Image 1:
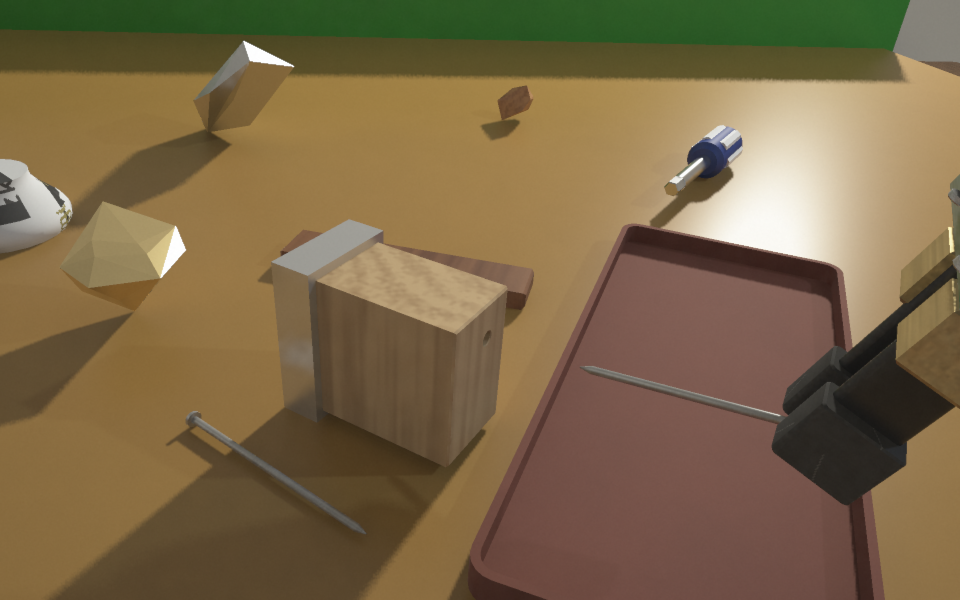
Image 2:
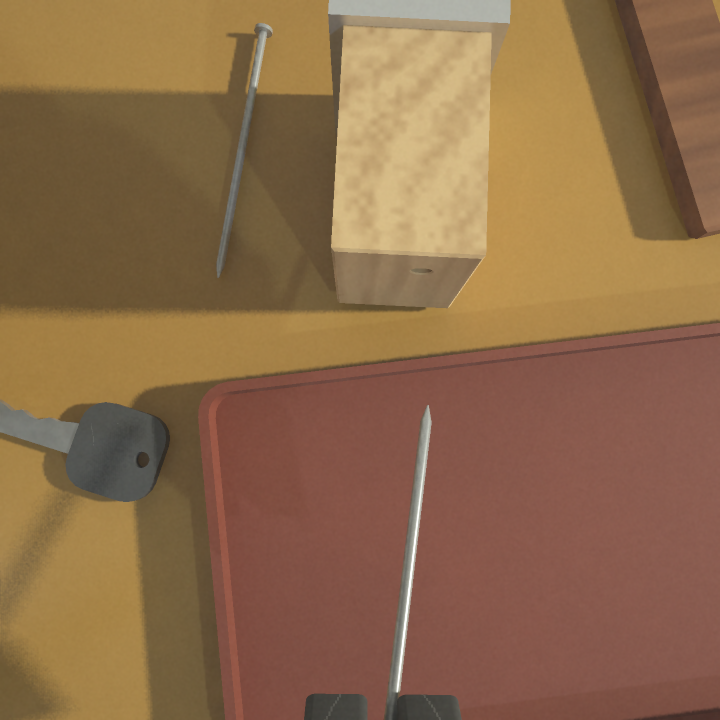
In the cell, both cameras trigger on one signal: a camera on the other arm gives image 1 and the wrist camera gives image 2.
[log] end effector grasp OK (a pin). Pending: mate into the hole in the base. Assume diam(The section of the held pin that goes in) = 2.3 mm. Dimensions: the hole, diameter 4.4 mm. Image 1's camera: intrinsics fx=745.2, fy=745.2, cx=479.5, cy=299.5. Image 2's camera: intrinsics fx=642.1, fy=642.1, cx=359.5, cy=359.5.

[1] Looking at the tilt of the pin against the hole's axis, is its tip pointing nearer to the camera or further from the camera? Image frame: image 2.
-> Further
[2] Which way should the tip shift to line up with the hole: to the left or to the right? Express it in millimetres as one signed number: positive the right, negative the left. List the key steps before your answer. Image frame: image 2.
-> Tip at (427, 405), hole at (421, 271)
Gap along the axis ≈ 27.4 mm
Pushed straight in, it lands at (432, 271)
Its miss has a component of 11.1 px to the right
Scale that way ≈ 4.88 px/mm
Offset = 11.1 / 4.88 = 2.3 mm
Answer: -2.3
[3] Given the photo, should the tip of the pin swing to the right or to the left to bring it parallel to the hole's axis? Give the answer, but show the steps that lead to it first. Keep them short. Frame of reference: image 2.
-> Tip at (427, 405)
50 mm back along its center line: (395, 678)
If it were straight, that would be at (418, 667)
The difference has a component of 22.6 px to the left
At about 5.48 px/mm, that's 22.6 / 5.48 = 4.1 mm
Its tail end leans asin(4.1 / 50) = 5° that way, so its tip points to the right
Answer: Left
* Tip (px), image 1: (580, 367)
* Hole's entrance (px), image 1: (487, 338)
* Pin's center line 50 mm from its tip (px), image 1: (770, 417)
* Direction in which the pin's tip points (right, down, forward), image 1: [-0.81, -0.18, 0.56]
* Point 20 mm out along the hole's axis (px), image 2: (417, 368)
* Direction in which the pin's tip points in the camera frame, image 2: [0.15, -0.94, 0.31]
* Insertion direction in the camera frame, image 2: [0.05, -0.99, 0.13]
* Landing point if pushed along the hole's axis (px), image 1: (491, 334)
